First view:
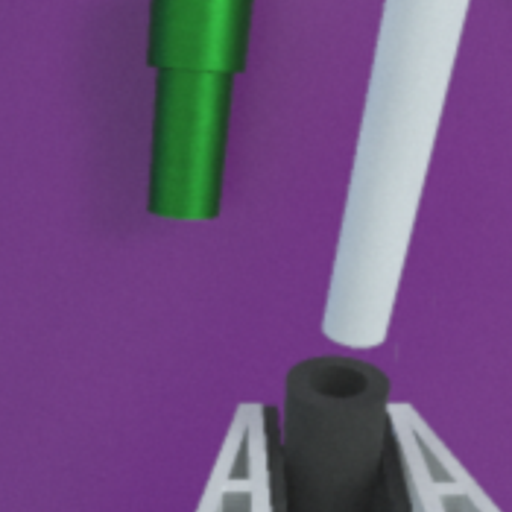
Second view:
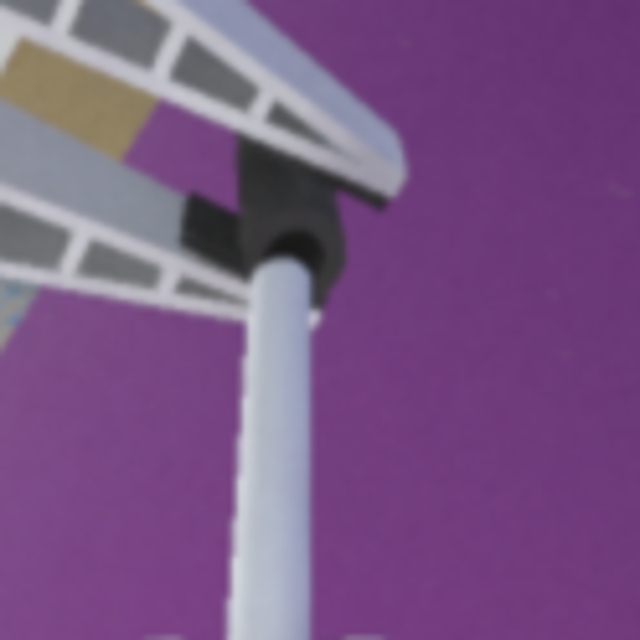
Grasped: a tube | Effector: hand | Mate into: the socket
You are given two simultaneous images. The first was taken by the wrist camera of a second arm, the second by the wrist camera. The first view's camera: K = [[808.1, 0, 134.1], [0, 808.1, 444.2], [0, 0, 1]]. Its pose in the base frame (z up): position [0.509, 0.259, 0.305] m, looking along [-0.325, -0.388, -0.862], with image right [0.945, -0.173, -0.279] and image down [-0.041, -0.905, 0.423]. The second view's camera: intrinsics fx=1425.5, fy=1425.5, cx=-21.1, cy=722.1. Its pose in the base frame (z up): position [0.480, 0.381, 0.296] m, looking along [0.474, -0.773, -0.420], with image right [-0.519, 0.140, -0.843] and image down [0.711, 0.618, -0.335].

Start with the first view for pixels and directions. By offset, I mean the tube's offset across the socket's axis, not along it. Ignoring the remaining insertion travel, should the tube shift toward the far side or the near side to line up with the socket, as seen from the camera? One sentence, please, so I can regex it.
It should shift toward the far side.
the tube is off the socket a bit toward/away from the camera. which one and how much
toward, 1.6 mm
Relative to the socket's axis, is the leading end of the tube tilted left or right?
Left
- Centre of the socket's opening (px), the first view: (337, 381)
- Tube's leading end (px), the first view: (353, 330)
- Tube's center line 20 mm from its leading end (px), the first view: (394, 143)
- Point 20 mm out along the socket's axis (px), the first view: (355, 213)
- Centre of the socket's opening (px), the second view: (294, 258)
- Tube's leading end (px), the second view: (280, 287)
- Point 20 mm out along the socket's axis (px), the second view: (305, 338)
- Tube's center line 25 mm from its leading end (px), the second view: (276, 410)
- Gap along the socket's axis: 7.5 mm
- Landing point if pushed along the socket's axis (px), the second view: (277, 258)
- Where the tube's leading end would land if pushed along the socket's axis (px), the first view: (346, 389)
